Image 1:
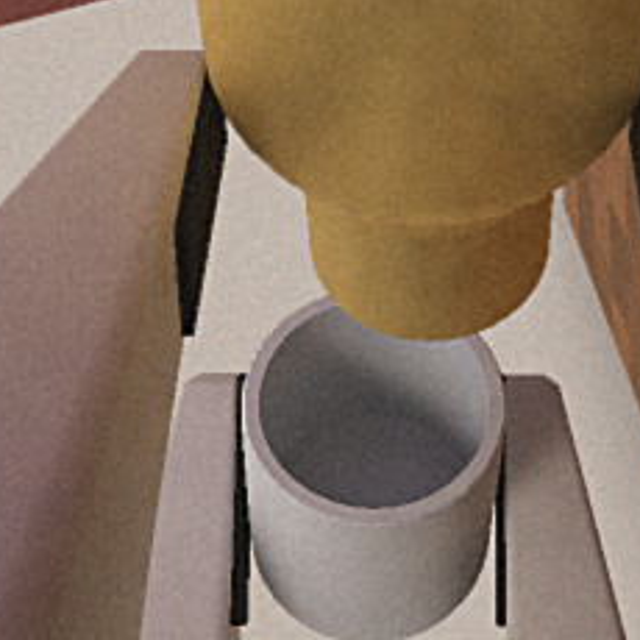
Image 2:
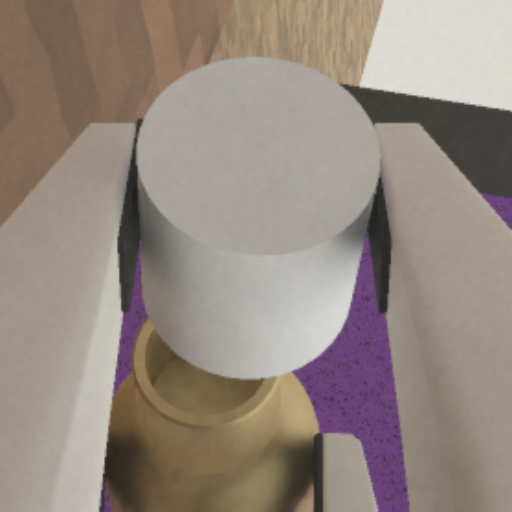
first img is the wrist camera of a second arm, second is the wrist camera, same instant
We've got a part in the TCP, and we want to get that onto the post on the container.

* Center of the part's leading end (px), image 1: [374, 400]
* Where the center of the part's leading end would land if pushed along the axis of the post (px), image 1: [367, 260]
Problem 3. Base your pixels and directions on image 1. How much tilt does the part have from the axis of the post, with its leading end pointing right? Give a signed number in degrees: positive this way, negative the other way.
2
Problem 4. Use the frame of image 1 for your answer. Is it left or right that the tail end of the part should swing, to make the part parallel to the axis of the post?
Right
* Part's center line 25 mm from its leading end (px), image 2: [256, 172]
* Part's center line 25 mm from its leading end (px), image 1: [371, 509]
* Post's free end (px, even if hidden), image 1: [429, 239]
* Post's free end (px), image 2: [207, 356]
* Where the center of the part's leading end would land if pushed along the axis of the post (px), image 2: [246, 371]
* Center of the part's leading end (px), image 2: [246, 282]
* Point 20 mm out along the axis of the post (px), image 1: [430, 349]
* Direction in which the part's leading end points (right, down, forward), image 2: [-0.05, 0.64, 0.77]
